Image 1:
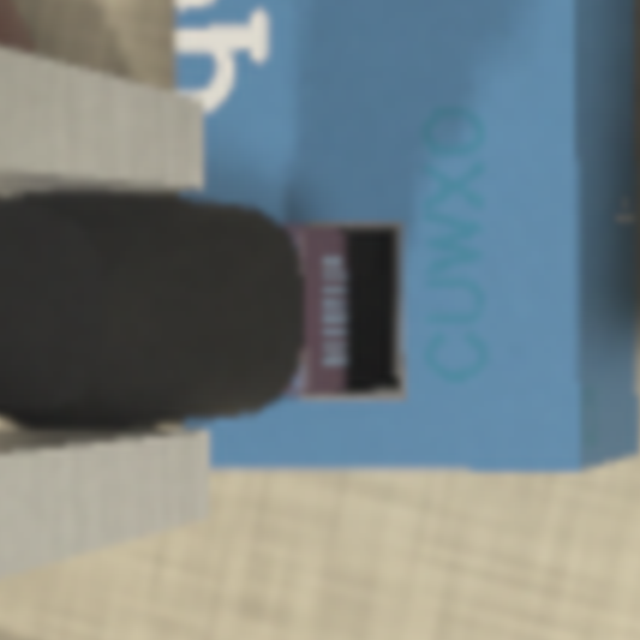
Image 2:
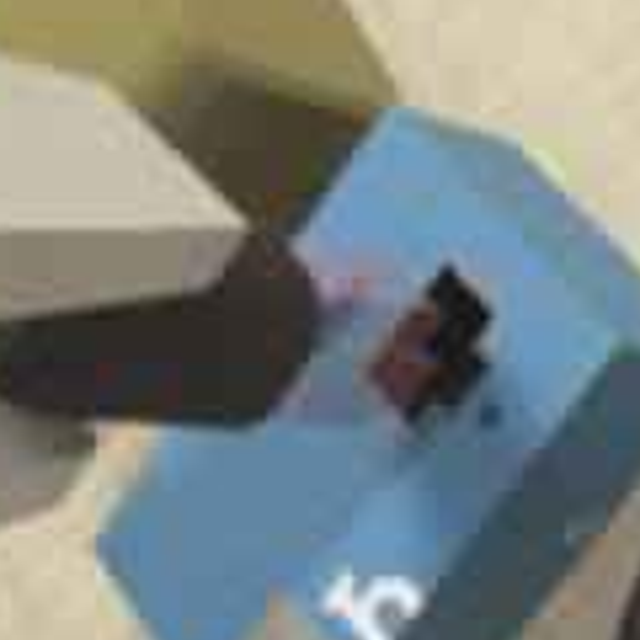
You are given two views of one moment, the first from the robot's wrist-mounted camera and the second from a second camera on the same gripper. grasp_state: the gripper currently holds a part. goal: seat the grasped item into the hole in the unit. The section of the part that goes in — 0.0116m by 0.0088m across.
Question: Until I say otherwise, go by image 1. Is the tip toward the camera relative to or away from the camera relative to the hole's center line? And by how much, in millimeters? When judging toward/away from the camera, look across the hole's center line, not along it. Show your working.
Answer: Image 1: tip at [302, 311], hole at [352, 310]
Image 2: tip at [380, 344], hole at [429, 345]
Let g be the gap along the axis, d the offset away from image 1's camera, and s the offset downward in image 1
s ≈ 0.0 mm
In image 1 it looks 3.6 mm out along the axis: 0.37 g + 0.93 d = 3.6
In image 2 it looks 3.8 mm out along the axis: 0.62 g - 0.66 d - 0.42 s = 3.8
Solving: g = 7.2 mm, d = 1.0 mm
So: 1.0 mm away
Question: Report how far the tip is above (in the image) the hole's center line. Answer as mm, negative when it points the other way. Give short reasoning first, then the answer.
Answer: Tip at [302, 311], hole at [352, 310]
Gap along the axis ≈ 7.2 mm
Pushed straight in, it lands at [339, 311]
Its miss has a component of 0.0 px down in the image
Scale that way ≈ 13.39 px/mm
Offset = 0.0 / 13.39 = 0.0 mm
So: 0.0
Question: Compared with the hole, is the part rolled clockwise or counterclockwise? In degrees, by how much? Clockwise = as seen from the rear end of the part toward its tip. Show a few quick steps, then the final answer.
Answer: Across its tip, its midline runs from [301, 230] to [303, 392]
Matched to the hole, that would run from [301, 230] to [303, 392]
So it's rolled about 0°
So: 0°
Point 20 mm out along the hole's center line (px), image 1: [240, 312]
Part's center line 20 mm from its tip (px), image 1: [175, 311]
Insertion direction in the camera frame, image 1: [0.27, -0.02, 0.96]
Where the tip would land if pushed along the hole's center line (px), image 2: [436, 353]
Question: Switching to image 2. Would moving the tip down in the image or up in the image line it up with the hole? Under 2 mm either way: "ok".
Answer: ok
